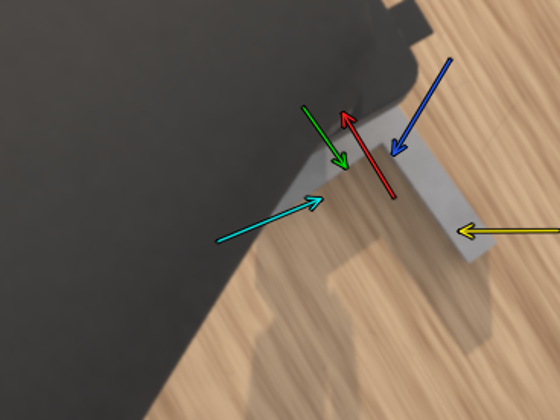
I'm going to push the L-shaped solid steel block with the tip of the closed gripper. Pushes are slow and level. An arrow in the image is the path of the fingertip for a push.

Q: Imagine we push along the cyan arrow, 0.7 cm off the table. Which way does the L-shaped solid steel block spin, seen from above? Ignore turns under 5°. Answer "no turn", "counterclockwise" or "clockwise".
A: no turn
